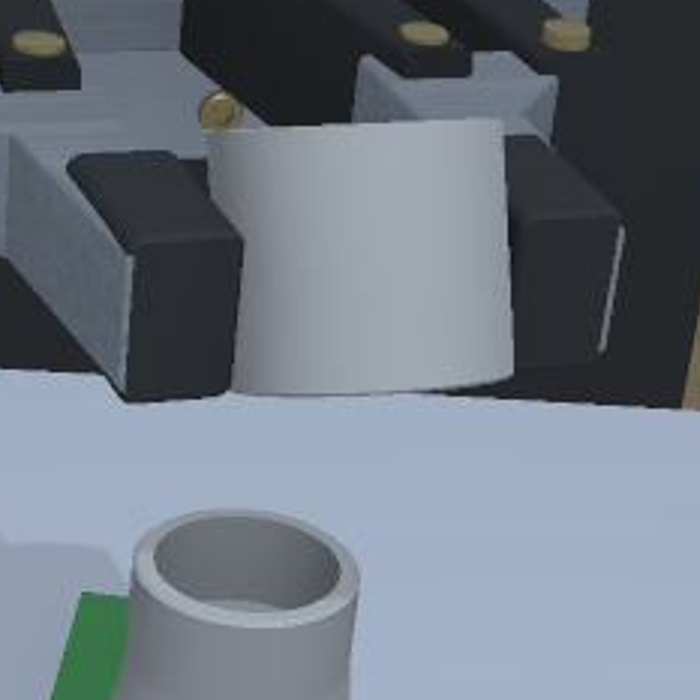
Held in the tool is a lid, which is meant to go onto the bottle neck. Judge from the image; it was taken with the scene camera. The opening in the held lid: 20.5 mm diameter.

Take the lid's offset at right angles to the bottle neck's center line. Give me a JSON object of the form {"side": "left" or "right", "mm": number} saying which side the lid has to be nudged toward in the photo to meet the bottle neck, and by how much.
{"side": "left", "mm": 8.6}
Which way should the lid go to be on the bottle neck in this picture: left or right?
left
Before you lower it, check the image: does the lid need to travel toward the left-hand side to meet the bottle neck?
Yes
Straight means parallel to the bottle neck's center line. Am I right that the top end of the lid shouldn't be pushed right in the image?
No
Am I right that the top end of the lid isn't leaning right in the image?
Yes
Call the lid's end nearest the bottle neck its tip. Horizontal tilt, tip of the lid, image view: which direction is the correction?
Left
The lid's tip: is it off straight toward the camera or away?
Toward, by 22°.
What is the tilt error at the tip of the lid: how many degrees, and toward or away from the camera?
22° toward the camera
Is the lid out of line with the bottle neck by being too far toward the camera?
No
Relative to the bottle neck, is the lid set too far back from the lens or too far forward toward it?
Too far back from the lens, 5.9 mm.
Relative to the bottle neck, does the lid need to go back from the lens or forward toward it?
Forward toward the lens, 5.9 mm.
